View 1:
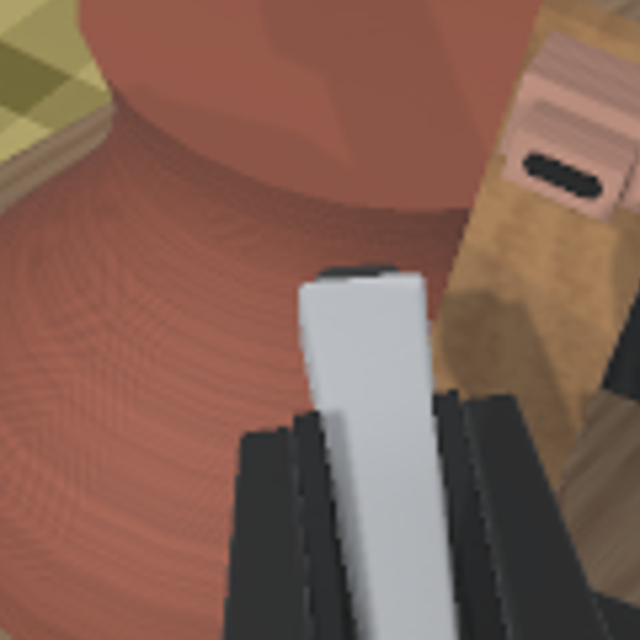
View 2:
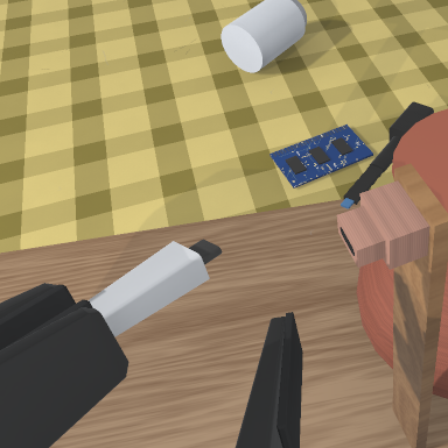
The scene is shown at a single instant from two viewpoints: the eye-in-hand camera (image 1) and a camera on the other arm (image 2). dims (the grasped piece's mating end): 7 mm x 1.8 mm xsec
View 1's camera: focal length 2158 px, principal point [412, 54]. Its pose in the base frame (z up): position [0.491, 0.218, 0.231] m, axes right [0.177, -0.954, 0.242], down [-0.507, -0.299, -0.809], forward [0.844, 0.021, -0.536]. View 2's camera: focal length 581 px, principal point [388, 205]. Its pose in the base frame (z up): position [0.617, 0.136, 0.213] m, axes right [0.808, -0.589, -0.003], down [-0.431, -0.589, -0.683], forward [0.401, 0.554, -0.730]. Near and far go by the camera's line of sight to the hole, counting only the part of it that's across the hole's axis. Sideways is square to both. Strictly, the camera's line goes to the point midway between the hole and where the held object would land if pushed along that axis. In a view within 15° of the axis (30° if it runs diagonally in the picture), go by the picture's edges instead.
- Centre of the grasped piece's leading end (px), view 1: [357, 274]
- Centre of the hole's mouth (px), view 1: [563, 176]
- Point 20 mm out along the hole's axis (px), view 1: [494, 291]
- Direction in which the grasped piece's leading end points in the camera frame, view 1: [-0.10, -0.47, 0.87]
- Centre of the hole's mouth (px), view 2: [347, 241]
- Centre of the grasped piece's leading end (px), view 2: [212, 246]
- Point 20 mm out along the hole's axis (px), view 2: [255, 274]
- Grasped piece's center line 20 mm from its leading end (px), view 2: [126, 302]
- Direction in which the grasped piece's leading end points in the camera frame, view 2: [0.62, -0.49, 0.61]
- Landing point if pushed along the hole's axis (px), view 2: [328, 206]
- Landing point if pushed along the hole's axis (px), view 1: [461, 126]
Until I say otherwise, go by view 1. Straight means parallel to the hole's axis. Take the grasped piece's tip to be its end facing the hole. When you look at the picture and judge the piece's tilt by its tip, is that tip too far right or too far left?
The tip is too far left.
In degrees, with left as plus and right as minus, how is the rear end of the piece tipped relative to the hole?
-24°
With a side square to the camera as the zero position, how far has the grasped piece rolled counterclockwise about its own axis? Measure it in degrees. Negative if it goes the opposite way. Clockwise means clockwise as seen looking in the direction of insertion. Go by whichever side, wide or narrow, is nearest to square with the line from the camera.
-4
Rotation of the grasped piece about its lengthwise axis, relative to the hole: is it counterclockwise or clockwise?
Counterclockwise
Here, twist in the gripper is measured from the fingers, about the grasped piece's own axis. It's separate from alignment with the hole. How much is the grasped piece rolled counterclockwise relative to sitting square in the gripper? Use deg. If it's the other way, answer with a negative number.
-4
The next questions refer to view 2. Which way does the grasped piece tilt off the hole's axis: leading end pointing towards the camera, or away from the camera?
Away
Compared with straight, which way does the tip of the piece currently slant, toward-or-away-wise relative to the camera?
Away from the camera
